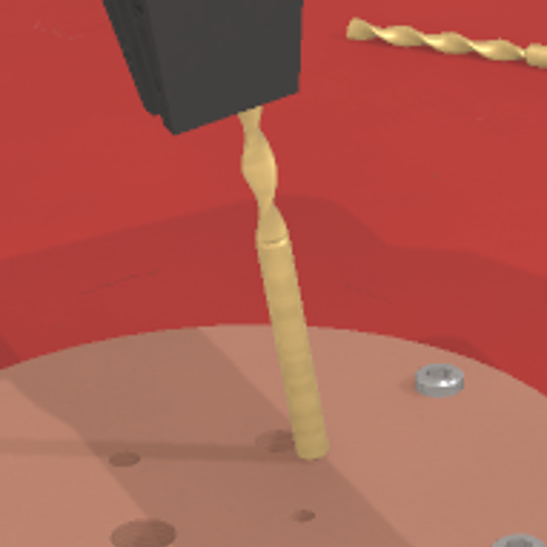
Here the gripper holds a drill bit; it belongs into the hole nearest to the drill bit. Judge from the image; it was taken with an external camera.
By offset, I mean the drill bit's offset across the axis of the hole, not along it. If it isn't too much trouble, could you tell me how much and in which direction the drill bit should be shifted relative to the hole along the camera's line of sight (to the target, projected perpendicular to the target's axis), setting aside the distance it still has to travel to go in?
4 mm away from the camera

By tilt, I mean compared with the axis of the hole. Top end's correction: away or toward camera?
away

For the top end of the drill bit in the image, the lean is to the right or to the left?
left

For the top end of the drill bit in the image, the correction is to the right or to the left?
right

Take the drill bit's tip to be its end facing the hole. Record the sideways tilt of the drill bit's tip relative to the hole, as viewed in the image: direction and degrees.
Right, 7°

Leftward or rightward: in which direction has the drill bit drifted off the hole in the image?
Rightward

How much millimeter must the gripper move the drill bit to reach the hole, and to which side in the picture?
4 mm to the left

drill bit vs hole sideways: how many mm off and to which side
4 mm, right
